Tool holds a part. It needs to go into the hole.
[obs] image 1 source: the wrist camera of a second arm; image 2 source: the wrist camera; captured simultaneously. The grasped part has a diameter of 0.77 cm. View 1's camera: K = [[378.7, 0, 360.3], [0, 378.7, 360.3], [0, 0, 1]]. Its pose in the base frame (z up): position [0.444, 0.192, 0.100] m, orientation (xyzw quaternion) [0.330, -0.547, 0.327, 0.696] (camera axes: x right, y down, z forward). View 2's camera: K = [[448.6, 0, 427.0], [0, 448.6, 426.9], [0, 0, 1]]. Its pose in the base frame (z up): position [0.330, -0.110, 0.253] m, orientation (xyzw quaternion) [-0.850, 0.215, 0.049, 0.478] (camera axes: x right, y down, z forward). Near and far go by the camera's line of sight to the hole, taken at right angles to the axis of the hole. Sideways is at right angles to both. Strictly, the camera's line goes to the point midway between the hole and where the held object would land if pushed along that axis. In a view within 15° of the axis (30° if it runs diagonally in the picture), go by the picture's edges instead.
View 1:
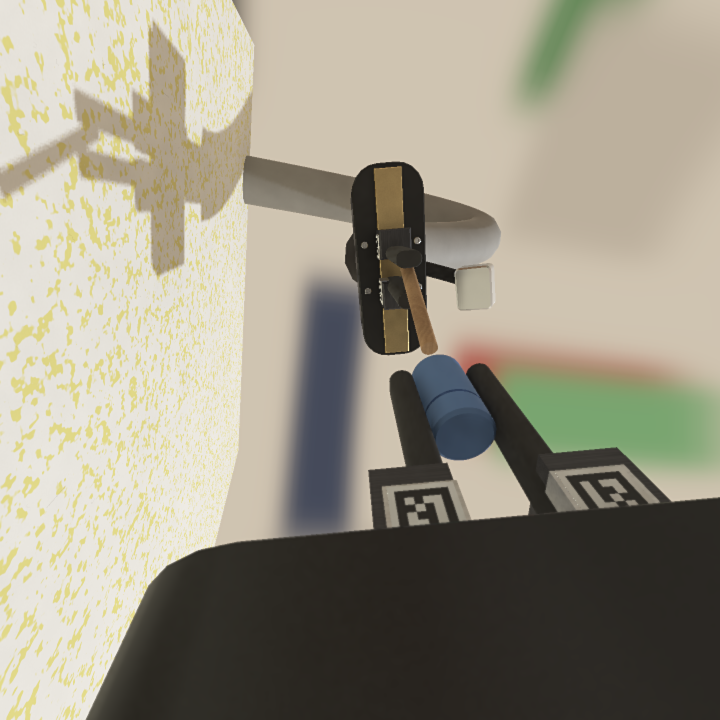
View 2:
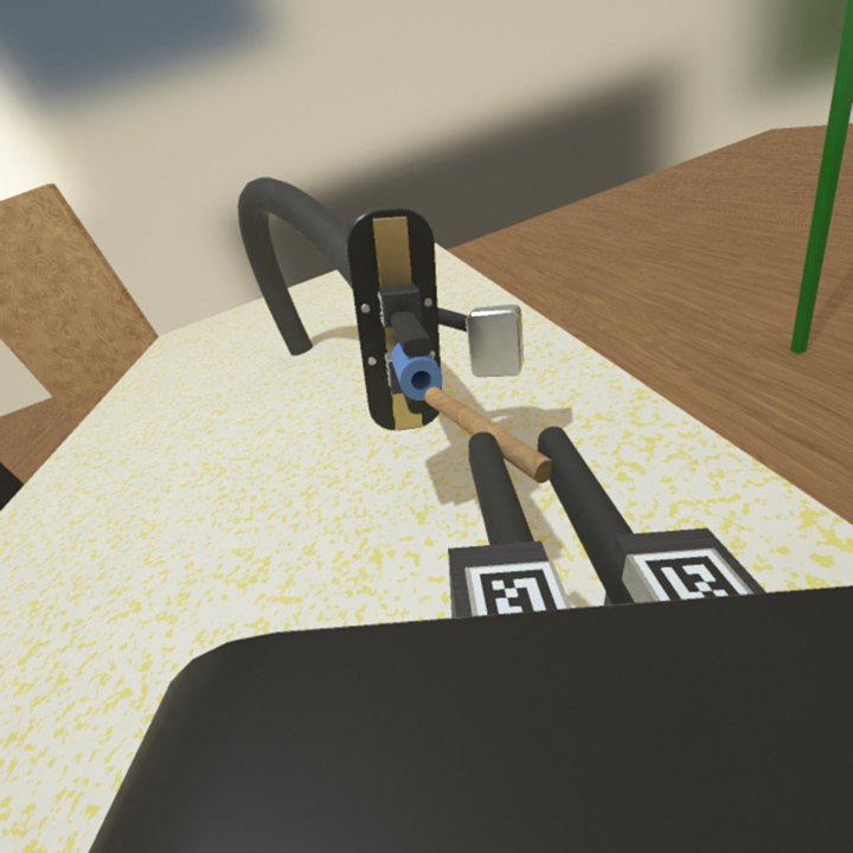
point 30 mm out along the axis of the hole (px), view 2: (433, 406)
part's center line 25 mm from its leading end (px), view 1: (420, 315)
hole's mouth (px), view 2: (421, 380)
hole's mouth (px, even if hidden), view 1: (436, 377)
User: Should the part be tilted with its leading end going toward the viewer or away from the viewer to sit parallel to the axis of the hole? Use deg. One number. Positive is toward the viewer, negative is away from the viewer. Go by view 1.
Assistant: 16.0
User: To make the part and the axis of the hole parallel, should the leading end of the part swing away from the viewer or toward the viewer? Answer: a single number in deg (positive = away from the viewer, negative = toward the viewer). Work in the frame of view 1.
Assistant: -16.0
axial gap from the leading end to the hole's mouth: 24.8 mm
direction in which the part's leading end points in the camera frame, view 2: [-0.46, -0.38, 0.81]
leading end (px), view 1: (429, 348)
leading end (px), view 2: (433, 395)
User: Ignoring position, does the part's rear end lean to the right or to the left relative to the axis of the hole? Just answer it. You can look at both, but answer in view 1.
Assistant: right
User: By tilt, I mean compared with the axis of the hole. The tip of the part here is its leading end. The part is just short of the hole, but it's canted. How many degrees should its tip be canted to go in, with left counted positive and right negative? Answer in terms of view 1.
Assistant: -7.1°
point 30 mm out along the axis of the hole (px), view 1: (422, 346)
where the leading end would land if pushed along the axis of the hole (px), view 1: (442, 374)
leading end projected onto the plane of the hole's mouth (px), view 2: (423, 375)
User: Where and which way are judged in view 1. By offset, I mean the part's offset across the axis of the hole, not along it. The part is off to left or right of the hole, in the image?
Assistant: Right
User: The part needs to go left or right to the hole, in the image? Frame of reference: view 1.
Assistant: Left
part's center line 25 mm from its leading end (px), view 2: (464, 417)
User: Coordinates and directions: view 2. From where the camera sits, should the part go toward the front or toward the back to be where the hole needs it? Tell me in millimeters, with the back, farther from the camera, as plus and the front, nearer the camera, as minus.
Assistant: +1.8 mm
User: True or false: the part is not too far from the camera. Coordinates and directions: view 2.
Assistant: True
